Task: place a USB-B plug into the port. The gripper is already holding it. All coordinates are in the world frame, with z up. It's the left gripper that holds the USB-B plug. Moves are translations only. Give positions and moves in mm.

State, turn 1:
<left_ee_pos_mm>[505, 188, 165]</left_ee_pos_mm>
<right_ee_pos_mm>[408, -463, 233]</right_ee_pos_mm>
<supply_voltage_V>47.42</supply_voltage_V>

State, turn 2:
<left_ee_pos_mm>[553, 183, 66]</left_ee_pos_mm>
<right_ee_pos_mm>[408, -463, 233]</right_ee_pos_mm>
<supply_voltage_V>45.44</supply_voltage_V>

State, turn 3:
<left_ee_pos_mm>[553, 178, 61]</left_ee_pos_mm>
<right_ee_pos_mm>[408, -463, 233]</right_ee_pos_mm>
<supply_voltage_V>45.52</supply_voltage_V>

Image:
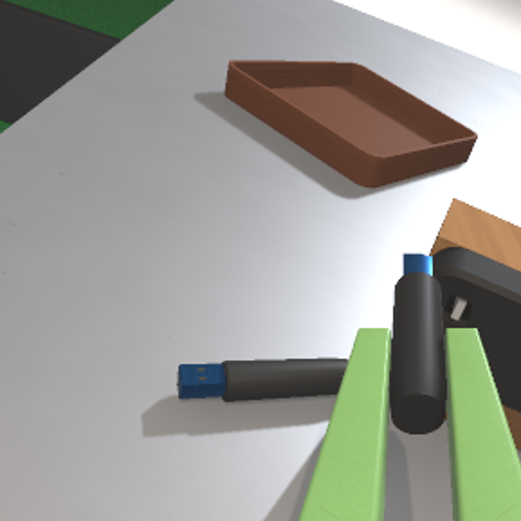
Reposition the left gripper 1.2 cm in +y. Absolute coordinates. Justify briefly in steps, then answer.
Now at [553, 178, 61]
Move by [0, 12, 0]
x: 553 + 0 = 553
y: 178 + 12 = 190
z: 61 + 0 = 61
=> [553, 190, 61]
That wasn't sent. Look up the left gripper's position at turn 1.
[505, 188, 165]
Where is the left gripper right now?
[553, 178, 61]
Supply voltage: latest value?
45.52 V
